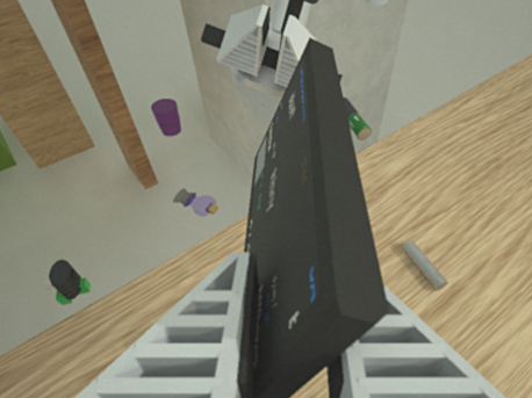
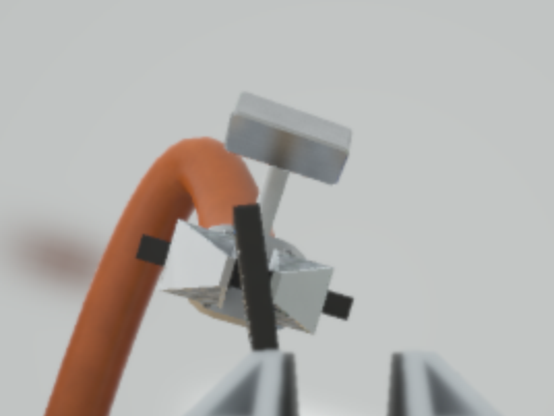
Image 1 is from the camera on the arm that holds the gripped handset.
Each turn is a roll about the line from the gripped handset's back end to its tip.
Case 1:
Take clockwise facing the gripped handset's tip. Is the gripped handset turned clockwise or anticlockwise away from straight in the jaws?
anticlockwise
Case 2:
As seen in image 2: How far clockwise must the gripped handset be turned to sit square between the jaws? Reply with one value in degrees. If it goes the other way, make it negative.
24
